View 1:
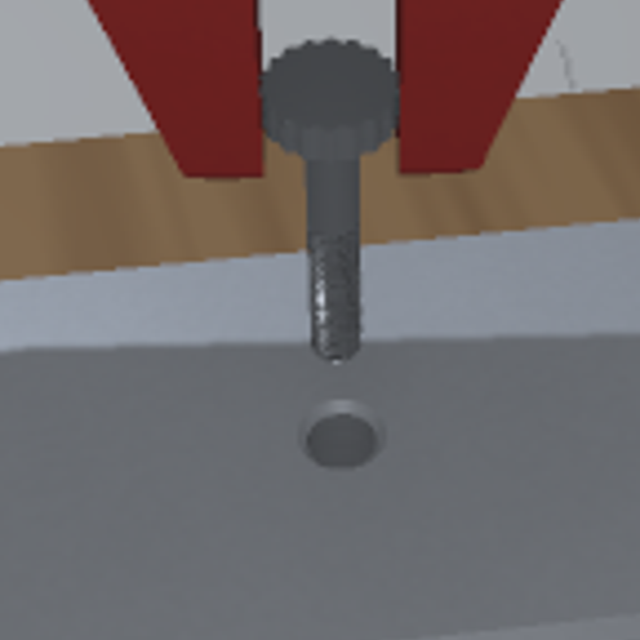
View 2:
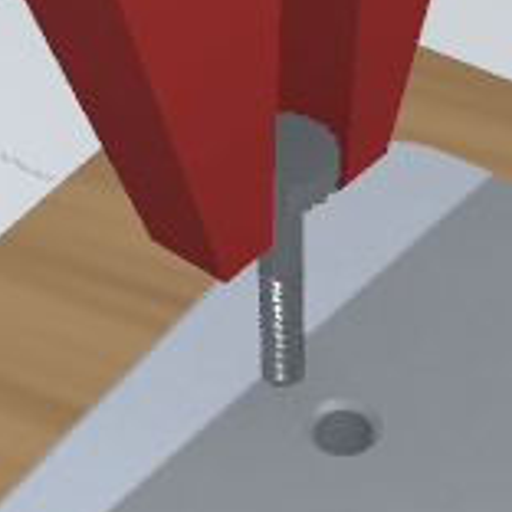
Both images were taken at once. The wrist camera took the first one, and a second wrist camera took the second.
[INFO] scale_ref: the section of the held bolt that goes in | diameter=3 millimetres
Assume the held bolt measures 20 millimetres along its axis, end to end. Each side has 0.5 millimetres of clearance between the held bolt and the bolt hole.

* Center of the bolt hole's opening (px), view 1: (341, 434)
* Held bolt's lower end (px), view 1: (336, 345)
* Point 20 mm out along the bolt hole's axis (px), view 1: (336, 177)
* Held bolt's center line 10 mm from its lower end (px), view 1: (333, 221)
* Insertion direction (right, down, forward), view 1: [0.01, 0.66, 0.75]
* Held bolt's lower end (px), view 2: (283, 373)
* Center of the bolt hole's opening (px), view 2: (343, 426)
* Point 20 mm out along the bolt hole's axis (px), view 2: (348, 205)
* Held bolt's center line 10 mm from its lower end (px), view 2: (281, 267)
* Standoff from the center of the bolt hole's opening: 2.0 mm
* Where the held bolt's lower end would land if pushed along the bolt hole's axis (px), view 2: (283, 392)
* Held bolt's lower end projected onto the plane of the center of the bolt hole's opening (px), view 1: (336, 367)

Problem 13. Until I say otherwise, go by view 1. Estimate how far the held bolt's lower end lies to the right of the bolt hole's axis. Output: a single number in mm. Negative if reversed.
-0.2

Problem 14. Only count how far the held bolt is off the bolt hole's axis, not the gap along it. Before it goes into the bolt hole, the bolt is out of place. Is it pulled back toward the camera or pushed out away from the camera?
Pushed out

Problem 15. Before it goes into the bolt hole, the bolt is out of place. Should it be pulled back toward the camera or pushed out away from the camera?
Pulled back

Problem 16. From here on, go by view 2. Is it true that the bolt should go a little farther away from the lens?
No
